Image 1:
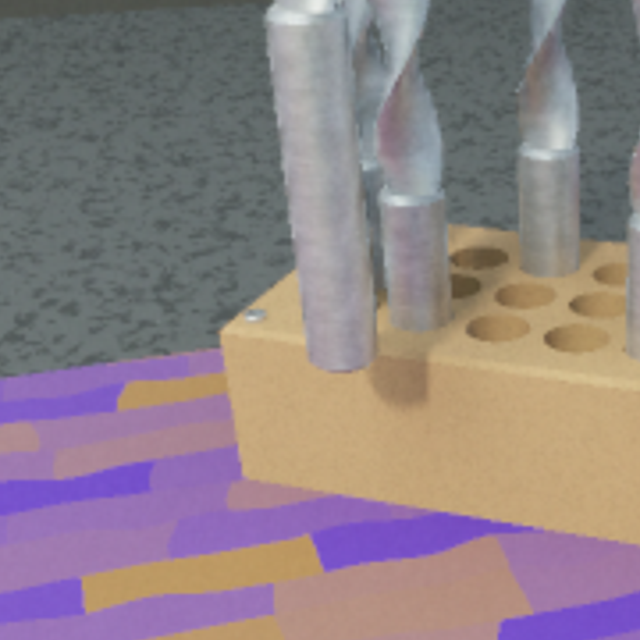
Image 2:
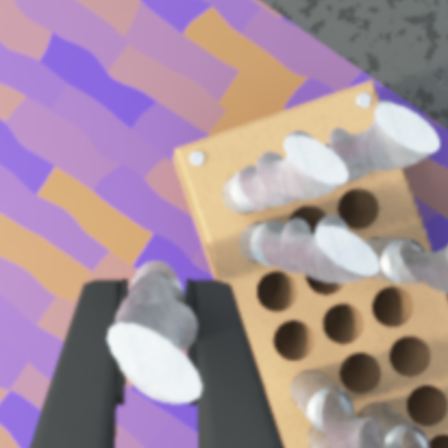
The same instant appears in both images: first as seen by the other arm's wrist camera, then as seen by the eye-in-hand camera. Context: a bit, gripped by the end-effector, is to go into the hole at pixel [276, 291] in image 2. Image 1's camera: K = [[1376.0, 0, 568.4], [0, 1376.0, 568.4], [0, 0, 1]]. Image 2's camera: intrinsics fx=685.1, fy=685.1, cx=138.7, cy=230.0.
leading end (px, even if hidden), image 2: [156, 280]
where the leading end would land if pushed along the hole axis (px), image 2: [156, 279]
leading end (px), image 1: [344, 360]
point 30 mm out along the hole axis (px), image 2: [295, 300]
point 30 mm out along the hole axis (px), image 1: [491, 180]
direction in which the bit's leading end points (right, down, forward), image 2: [0.03, 0.00, 1.00]
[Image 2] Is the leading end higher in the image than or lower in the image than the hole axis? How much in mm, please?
3.8 mm higher
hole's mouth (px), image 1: [497, 328]
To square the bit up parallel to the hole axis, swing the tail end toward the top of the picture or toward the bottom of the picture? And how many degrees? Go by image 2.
0 degrees
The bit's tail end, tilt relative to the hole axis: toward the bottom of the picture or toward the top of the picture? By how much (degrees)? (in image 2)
0 degrees
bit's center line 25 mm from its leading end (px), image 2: [156, 287]
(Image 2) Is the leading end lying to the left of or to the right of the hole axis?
left
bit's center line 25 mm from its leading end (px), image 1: [329, 226]
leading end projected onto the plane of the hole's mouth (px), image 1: [348, 395]
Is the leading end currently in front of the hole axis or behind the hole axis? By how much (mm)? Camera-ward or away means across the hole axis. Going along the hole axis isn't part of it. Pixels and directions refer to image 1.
25.4 mm in front
